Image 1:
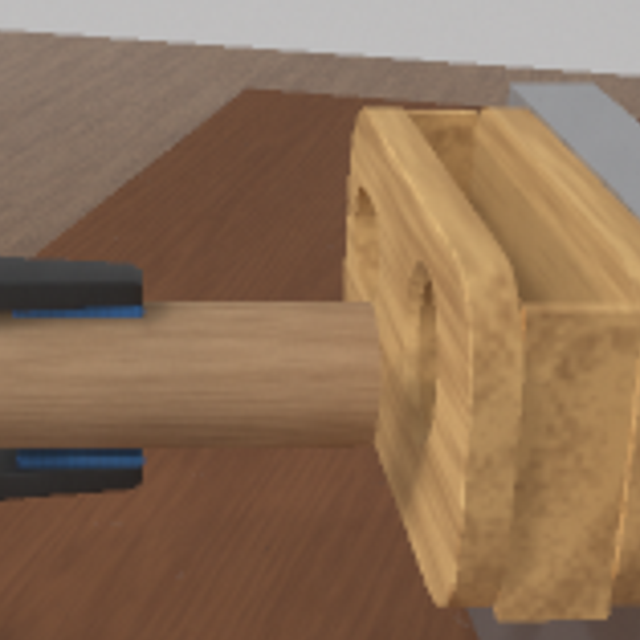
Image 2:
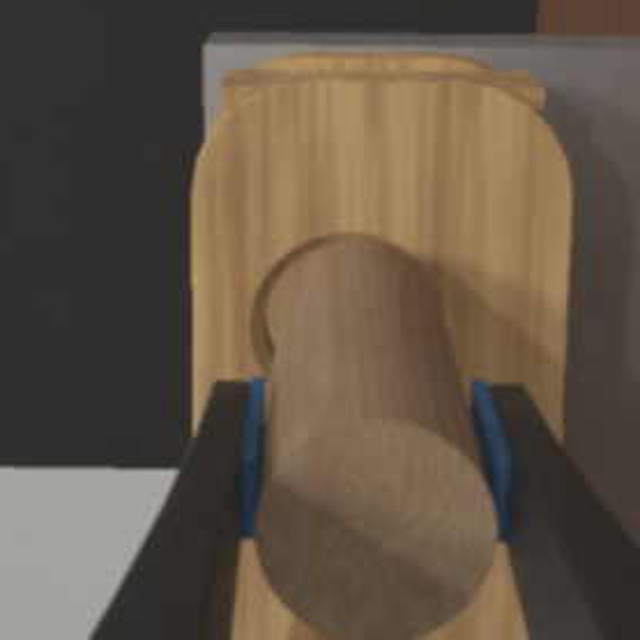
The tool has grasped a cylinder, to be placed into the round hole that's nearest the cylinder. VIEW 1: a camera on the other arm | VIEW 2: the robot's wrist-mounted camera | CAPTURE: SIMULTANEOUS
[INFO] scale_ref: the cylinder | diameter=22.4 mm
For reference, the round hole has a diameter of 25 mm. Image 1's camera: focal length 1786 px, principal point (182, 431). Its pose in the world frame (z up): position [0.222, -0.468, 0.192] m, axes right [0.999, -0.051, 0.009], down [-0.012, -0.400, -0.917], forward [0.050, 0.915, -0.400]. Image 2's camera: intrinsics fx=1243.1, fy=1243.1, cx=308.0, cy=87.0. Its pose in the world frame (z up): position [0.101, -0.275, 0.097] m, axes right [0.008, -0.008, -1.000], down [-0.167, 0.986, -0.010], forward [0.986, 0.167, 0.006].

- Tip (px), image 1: (368, 374)
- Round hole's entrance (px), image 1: (419, 354)
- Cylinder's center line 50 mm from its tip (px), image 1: (41, 374)
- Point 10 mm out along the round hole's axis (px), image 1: (356, 355)
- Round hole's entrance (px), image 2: (349, 328)
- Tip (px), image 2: (360, 317)
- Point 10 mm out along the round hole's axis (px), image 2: (351, 354)
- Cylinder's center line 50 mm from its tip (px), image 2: (372, 494)
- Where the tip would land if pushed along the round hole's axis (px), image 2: (358, 296)
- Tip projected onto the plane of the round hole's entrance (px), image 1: (424, 373)
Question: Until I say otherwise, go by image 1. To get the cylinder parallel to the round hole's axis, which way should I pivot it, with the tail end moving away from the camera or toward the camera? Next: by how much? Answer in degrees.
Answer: 0°
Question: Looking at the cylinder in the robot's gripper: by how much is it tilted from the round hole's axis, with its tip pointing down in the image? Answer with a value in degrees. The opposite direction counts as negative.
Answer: 1
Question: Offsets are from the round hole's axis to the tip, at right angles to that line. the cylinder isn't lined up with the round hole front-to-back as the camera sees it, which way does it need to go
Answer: back, away from the camera
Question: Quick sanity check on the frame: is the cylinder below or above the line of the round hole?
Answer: Below
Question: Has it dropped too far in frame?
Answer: Yes
